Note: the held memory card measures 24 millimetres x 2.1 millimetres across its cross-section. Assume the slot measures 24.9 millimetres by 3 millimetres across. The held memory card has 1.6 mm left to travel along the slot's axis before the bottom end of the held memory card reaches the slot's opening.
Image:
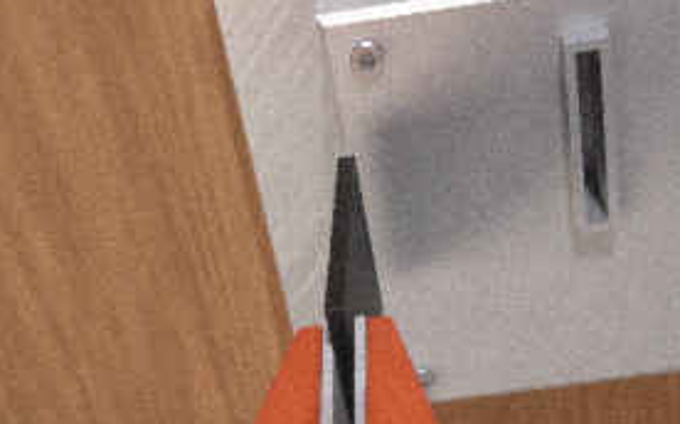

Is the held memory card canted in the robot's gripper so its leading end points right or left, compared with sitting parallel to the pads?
Right
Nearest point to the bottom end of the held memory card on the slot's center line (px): (594, 147)
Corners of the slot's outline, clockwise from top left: (575, 52), (599, 48), (609, 221), (587, 225)
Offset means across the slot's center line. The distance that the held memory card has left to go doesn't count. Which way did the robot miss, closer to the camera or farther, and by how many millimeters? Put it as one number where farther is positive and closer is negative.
+7.7 mm
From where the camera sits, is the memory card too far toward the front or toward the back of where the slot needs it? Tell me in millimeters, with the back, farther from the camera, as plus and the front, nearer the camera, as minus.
+7.7 mm
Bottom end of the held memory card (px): (361, 235)
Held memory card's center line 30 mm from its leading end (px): (352, 383)
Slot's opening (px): (593, 140)
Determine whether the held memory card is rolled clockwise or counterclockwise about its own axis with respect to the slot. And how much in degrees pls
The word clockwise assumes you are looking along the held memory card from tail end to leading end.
0°
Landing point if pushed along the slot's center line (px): (361, 228)
